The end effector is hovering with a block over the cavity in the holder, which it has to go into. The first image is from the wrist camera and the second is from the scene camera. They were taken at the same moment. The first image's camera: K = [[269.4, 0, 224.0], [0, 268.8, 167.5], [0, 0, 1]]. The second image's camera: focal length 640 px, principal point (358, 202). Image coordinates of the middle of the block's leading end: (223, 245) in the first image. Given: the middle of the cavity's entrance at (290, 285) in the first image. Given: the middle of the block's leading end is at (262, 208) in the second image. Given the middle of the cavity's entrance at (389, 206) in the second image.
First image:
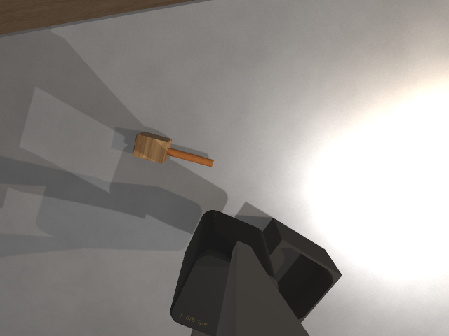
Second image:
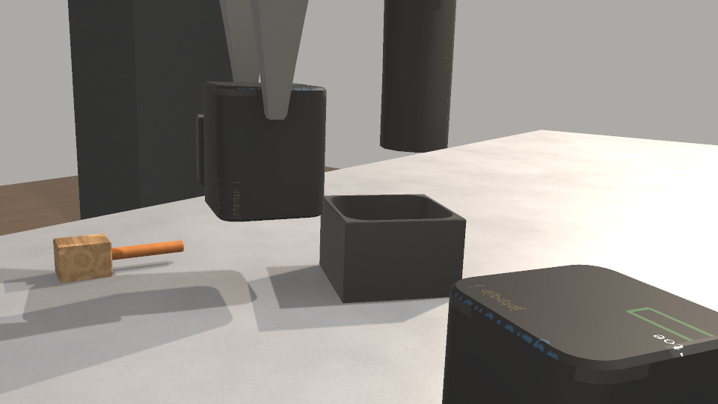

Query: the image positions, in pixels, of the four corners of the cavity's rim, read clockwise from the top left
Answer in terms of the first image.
(282, 242), (339, 276), (297, 324), (242, 294)

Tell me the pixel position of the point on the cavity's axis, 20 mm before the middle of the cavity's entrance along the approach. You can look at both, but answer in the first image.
(300, 313)

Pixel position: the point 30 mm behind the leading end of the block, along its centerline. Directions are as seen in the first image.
(223, 283)

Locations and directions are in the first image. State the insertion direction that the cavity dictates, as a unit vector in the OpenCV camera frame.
[0.00, -0.25, 0.97]

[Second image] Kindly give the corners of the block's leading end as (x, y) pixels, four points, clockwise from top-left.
(205, 200), (295, 196), (325, 216), (222, 222)

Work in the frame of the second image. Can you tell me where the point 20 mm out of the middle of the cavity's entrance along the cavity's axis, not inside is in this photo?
(391, 150)

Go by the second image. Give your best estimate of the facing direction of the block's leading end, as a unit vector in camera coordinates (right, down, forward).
[-0.04, 0.98, 0.21]

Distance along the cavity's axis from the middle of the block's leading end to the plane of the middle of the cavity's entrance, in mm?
0.2 mm

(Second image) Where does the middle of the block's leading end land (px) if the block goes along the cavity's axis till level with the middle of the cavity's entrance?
(262, 208)

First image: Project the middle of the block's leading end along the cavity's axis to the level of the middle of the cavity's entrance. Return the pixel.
(223, 245)

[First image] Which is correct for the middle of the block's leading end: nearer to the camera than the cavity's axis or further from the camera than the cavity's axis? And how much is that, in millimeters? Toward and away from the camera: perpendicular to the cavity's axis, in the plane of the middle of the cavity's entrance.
Nearer, 31.4 mm

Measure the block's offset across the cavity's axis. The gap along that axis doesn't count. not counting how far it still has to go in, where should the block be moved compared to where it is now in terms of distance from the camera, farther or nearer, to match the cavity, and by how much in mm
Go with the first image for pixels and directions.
farther, 31.4 mm

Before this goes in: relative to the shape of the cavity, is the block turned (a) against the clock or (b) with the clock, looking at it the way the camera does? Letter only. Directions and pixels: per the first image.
a

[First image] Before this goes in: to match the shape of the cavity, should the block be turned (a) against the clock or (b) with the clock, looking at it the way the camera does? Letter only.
b

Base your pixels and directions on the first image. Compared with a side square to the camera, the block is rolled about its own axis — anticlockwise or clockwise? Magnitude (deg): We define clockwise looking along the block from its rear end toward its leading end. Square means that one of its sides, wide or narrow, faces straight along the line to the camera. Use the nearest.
Clockwise, 24°

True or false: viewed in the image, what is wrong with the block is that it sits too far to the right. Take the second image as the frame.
False

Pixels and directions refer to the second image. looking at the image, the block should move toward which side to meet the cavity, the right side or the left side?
the right side

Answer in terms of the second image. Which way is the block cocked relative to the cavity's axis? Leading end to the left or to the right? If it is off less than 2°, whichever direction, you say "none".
none
